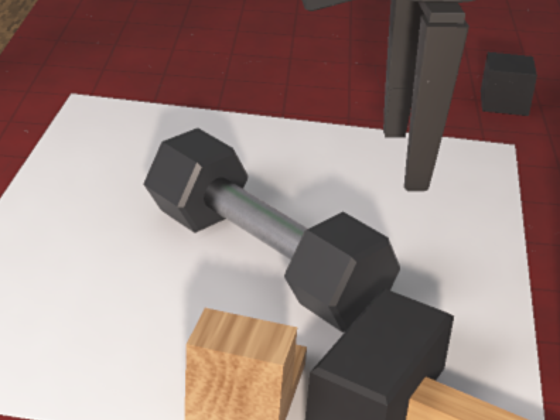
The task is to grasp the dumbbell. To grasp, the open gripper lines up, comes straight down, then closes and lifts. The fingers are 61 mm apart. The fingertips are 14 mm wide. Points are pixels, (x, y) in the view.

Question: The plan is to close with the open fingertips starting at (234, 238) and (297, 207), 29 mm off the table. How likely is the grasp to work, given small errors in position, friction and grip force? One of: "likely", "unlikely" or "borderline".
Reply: borderline
